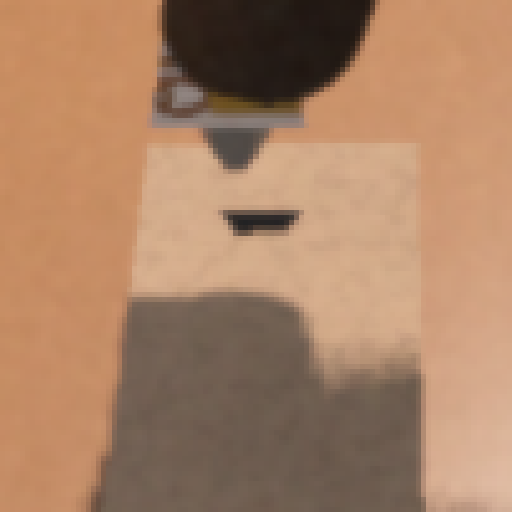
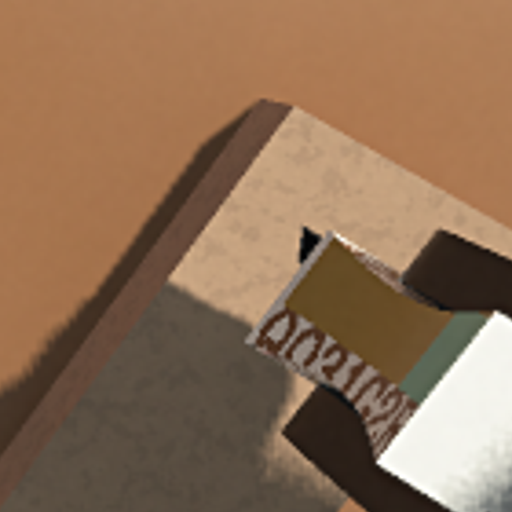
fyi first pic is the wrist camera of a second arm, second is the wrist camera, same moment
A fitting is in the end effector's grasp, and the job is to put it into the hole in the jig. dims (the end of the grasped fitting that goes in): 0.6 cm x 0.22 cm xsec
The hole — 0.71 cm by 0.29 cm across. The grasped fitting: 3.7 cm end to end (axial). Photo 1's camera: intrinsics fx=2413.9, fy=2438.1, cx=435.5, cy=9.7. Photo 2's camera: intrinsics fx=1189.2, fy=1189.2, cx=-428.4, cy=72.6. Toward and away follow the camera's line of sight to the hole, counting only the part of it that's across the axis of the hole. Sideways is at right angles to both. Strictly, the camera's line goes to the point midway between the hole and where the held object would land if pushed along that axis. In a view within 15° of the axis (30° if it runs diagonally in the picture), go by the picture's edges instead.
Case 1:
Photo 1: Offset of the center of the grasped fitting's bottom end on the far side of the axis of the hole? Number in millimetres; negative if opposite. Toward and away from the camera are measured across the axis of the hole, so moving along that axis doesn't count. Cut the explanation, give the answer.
-3.6
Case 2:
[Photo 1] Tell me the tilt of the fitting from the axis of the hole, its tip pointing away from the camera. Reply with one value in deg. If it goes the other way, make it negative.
0
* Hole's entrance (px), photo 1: (261, 221)
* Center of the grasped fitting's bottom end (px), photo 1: (235, 167)
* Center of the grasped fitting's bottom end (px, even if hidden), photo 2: (322, 305)
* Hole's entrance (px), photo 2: (330, 261)
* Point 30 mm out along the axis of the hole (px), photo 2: (478, 344)
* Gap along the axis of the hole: 9.0 mm
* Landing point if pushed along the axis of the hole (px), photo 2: (290, 283)
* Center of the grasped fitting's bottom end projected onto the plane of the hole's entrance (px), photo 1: (240, 249)
